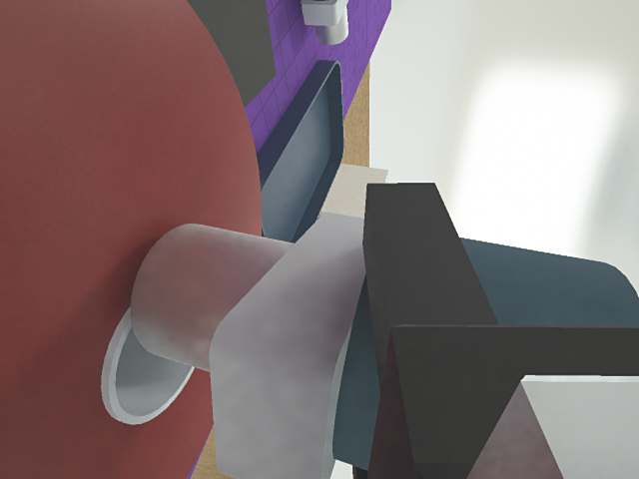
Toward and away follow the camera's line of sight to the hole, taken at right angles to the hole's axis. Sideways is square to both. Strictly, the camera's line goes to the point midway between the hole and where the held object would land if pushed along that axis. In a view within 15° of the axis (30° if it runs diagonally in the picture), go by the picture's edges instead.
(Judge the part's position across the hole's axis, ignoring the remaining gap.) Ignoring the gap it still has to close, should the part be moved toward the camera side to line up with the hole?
No
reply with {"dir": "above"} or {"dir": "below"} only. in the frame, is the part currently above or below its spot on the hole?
{"dir": "above"}
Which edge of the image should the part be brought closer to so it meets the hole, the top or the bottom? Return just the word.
bottom
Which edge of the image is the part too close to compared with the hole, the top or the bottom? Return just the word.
top
